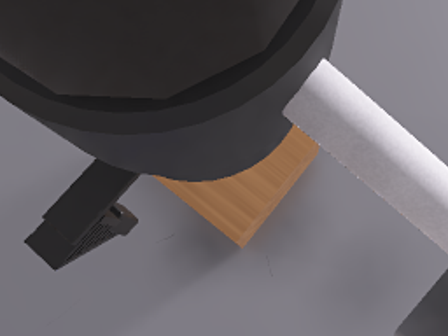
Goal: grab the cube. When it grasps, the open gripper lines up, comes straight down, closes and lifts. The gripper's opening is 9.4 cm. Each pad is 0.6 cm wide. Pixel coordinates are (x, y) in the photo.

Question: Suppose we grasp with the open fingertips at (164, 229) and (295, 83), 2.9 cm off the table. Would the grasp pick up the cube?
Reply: Yes.
